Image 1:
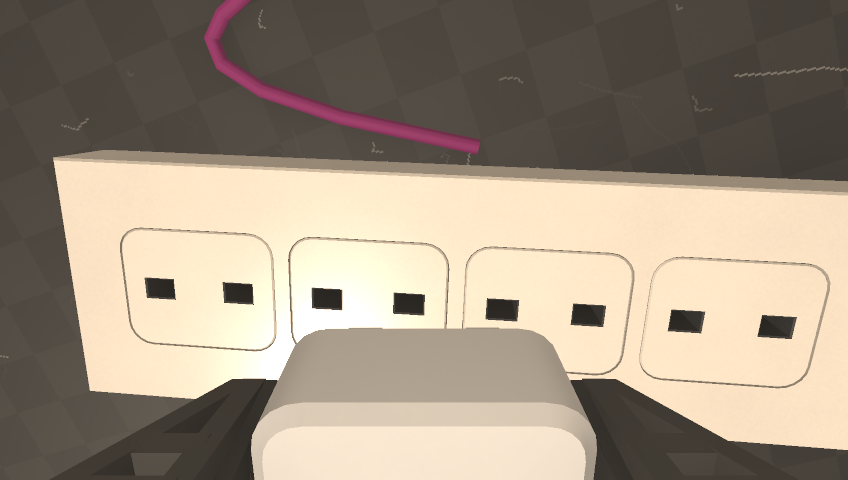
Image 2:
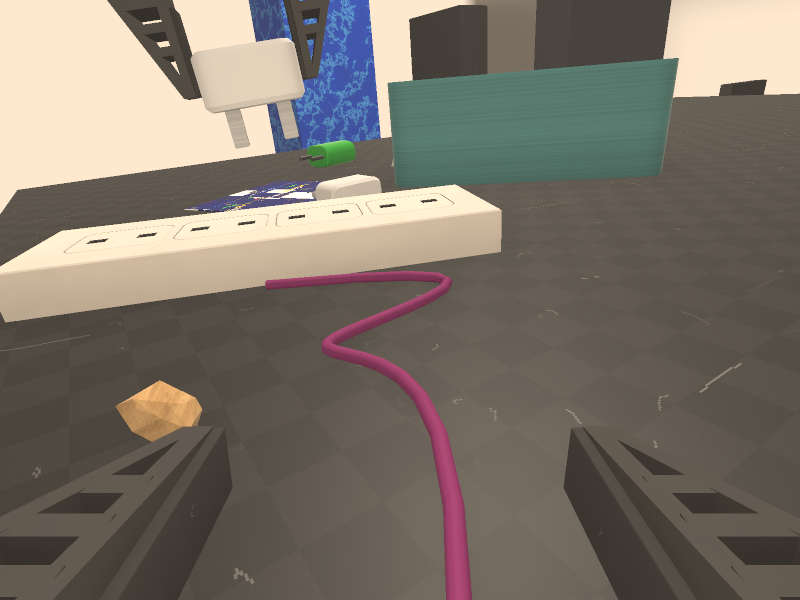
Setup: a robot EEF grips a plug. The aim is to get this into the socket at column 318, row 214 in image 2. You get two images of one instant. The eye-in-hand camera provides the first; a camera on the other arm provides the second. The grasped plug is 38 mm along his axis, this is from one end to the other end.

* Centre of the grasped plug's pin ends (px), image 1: (423, 335)
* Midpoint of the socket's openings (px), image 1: (367, 301)
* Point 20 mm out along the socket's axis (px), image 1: (351, 334)
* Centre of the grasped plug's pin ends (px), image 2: (267, 142)
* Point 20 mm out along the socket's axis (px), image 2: (312, 173)
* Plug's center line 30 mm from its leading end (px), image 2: (248, 69)
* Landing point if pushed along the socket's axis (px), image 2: (282, 223)
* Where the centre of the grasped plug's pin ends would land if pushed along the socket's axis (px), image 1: (436, 272)
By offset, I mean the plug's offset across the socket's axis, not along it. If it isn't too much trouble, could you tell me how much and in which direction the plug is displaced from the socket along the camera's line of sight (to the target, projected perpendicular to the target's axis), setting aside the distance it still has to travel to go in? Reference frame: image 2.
8.7 mm toward the camera
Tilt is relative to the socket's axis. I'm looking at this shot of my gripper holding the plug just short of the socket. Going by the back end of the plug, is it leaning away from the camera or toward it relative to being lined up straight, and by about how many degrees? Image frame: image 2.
Away from the camera, 2°
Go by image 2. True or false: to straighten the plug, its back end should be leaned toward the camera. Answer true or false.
true
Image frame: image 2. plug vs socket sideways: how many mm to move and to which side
18.1 mm, right
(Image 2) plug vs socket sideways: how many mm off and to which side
18.1 mm, left
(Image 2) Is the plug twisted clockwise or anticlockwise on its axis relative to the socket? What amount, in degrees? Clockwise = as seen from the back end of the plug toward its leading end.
Anticlockwise, 2°
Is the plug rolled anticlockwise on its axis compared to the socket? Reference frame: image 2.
Yes
